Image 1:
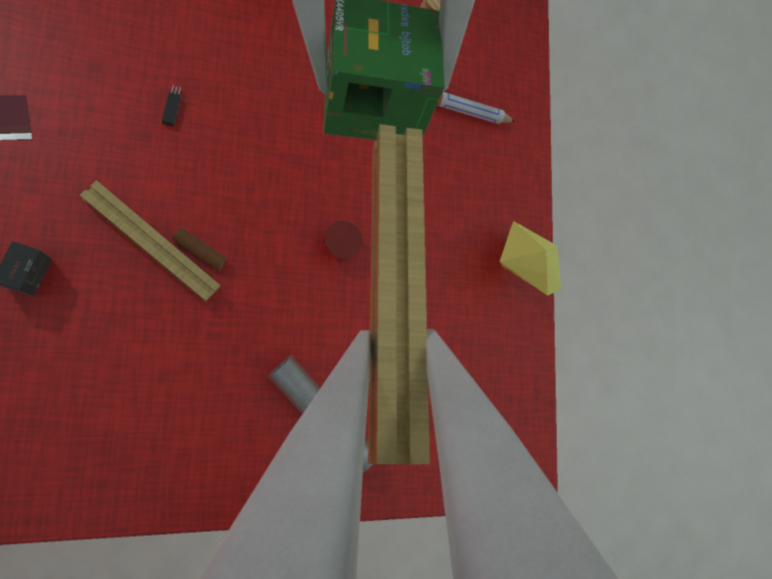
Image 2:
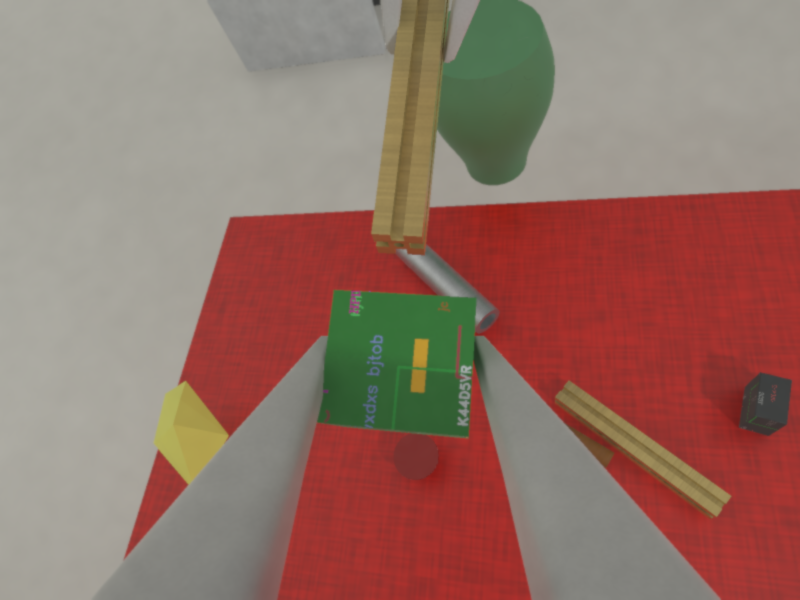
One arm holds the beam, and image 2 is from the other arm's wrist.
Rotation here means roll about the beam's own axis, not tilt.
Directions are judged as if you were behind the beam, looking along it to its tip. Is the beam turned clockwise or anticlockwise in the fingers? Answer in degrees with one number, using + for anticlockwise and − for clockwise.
-13
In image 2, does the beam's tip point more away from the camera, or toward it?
Toward
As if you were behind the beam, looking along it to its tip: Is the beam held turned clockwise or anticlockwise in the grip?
Clockwise
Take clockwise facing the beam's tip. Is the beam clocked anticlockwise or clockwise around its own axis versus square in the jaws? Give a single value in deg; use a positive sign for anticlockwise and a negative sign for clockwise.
13
